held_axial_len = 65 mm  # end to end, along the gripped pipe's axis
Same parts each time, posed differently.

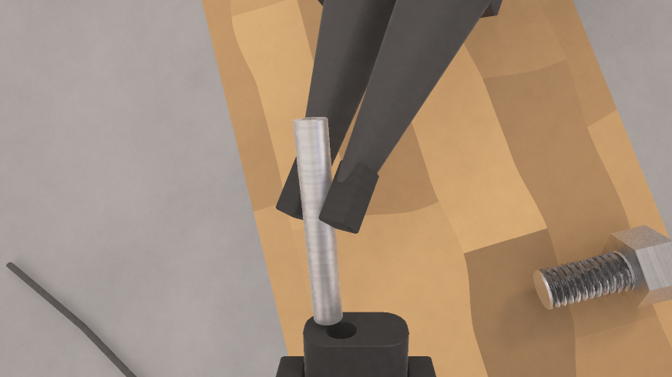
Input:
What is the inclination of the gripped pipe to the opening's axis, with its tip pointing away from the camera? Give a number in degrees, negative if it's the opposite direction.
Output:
4
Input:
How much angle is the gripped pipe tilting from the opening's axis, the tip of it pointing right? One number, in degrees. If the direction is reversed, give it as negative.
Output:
3
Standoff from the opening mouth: 2.8 mm

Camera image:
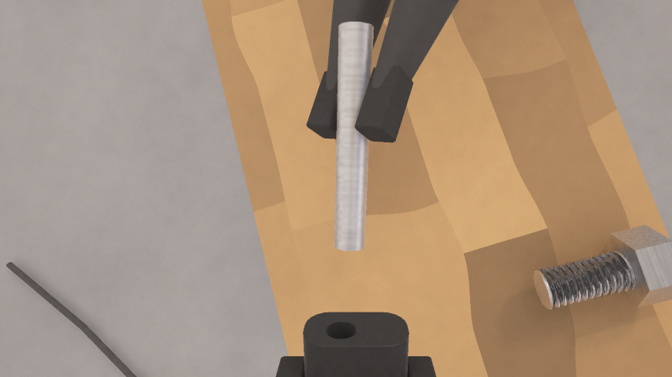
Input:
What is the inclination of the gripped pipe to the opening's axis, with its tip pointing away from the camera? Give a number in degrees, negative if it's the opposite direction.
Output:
-2
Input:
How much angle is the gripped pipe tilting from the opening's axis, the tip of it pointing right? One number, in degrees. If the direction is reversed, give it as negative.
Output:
-2
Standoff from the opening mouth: 27.7 mm

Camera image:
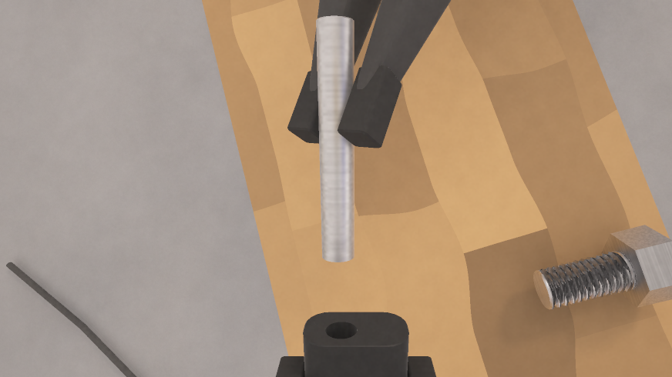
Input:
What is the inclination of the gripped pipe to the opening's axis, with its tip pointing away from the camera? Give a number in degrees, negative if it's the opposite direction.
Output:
0
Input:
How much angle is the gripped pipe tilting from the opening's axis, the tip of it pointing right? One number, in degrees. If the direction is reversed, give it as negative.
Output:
0
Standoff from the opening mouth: 27.2 mm

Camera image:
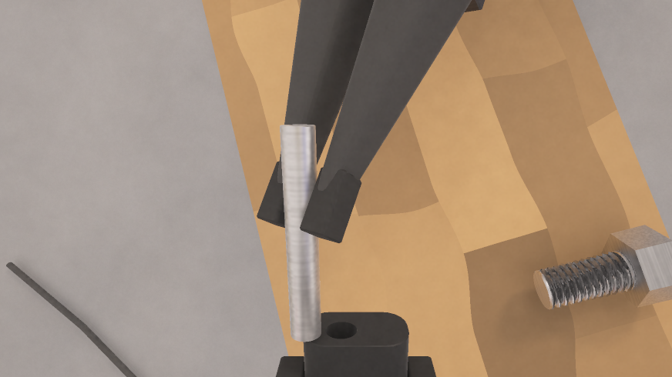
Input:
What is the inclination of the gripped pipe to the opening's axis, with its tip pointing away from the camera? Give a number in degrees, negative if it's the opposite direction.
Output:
0
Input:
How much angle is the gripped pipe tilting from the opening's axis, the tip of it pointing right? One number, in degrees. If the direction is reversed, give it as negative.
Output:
0
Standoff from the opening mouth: 0.9 mm

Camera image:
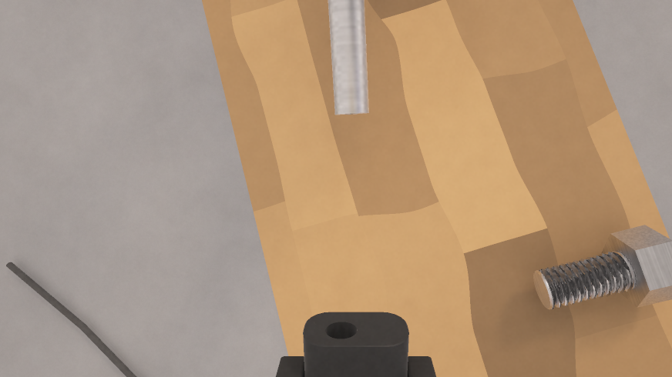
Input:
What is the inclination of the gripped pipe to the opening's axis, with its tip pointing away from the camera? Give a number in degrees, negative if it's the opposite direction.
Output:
-3
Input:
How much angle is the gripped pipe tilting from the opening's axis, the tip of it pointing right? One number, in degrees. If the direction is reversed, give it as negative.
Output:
3
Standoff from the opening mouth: 68.9 mm

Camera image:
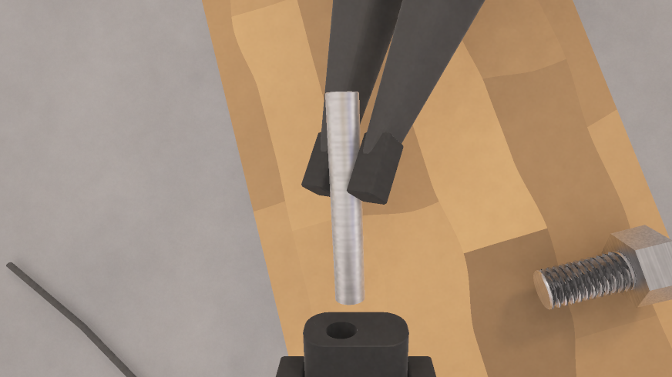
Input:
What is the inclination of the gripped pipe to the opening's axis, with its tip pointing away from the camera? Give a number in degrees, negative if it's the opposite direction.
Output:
-1
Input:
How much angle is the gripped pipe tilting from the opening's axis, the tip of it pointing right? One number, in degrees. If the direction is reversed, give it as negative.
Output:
2
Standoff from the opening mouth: 9.8 mm

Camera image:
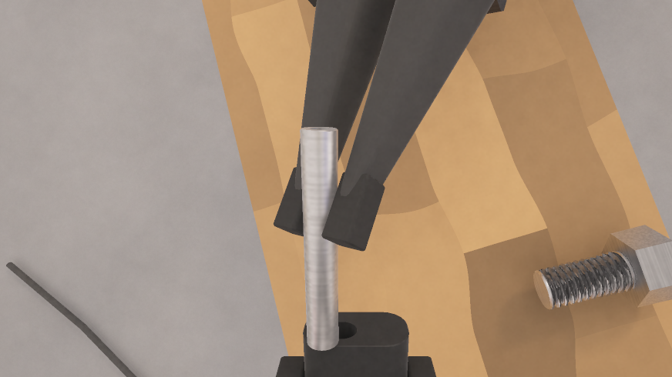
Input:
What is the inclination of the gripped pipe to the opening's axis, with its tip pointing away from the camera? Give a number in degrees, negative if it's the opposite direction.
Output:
3
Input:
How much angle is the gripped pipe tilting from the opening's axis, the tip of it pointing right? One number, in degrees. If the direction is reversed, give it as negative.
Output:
-1
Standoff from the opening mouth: 0.4 mm

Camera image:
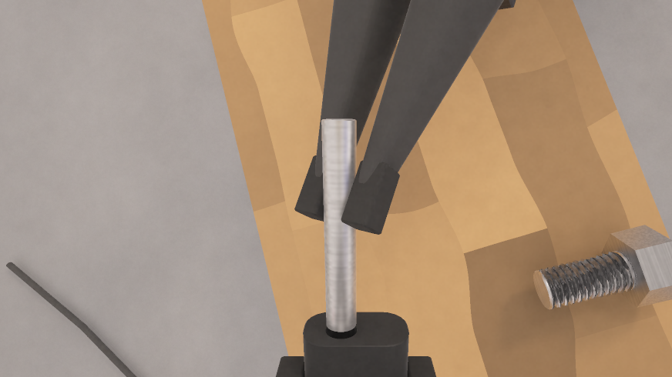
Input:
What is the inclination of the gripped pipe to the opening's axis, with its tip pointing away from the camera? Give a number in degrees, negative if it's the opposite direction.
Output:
0
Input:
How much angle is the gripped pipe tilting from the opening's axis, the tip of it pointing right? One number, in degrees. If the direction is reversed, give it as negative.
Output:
0
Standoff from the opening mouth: 2.4 mm
